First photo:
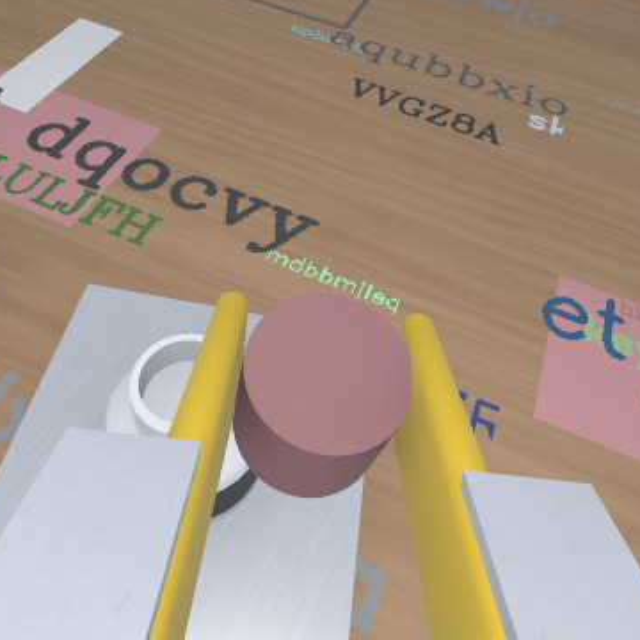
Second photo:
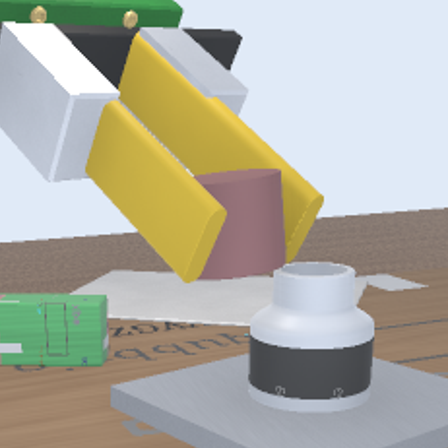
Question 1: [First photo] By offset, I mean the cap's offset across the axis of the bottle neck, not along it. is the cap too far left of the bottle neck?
no

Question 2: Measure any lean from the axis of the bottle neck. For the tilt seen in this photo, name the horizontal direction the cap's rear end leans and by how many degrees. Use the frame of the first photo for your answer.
Right, 4°

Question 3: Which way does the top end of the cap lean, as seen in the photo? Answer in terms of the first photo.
Right

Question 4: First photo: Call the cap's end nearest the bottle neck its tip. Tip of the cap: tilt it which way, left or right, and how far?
4° to the right

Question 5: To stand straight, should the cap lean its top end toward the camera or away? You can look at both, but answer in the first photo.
away

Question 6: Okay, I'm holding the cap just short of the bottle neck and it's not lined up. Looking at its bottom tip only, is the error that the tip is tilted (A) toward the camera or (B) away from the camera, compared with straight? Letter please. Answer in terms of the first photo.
B

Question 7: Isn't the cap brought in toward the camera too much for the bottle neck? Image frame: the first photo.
Yes
